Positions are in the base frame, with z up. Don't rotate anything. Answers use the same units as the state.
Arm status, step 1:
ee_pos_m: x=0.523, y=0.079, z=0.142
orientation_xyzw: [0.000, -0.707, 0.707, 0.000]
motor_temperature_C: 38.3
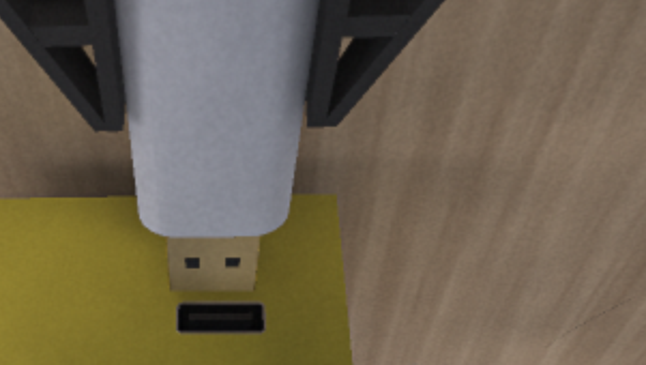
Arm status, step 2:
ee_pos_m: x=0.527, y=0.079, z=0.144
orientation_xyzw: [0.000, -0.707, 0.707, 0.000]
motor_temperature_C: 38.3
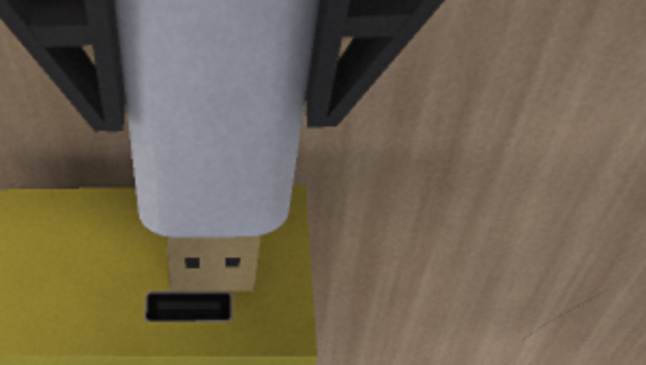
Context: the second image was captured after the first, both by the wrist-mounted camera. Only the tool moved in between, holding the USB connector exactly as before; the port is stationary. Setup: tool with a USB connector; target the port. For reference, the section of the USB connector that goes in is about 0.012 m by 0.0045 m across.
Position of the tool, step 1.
x=0.523, y=0.079, z=0.142
